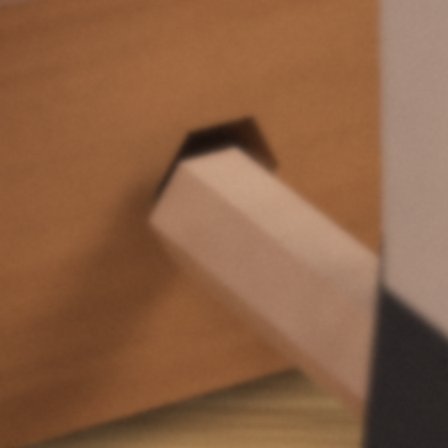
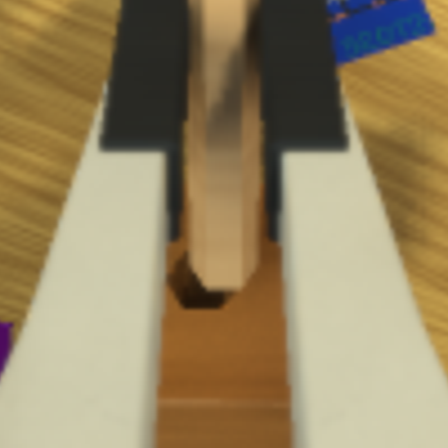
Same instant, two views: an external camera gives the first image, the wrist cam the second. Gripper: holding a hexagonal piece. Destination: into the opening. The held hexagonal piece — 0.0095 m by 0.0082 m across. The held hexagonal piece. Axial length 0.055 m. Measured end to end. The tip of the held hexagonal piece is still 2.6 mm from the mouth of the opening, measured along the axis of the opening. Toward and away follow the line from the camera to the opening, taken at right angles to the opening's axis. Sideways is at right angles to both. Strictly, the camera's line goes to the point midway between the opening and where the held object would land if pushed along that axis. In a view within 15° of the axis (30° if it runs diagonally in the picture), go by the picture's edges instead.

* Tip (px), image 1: (203, 204)
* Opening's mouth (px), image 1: (216, 183)
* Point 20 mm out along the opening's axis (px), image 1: (380, 308)
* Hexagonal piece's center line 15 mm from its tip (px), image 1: (324, 301)
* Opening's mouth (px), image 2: (203, 278)
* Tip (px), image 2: (223, 266)
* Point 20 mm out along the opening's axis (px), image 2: (201, 169)
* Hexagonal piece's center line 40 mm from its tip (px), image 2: (223, 30)
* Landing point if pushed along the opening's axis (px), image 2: (224, 280)
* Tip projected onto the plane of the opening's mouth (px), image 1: (183, 188)
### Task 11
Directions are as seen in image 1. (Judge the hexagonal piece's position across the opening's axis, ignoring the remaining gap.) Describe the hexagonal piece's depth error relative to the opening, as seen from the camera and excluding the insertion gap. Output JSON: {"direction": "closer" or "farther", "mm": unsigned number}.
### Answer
{"direction": "closer", "mm": 2.3}
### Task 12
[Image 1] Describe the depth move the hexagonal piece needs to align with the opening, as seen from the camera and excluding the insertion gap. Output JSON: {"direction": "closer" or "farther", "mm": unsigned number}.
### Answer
{"direction": "farther", "mm": 2.3}
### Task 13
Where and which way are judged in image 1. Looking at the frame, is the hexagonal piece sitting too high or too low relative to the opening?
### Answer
Too low
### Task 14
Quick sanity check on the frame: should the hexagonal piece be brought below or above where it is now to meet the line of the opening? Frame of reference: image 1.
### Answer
Above
